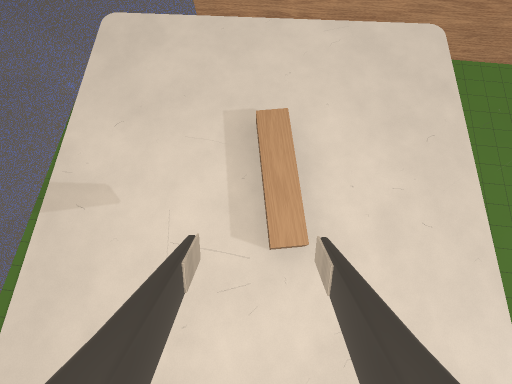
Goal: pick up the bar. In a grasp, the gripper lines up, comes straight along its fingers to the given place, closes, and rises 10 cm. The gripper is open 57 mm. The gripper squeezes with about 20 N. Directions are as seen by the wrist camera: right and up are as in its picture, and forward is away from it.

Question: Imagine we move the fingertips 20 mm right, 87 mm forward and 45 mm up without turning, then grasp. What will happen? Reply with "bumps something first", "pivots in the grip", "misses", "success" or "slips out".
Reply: success
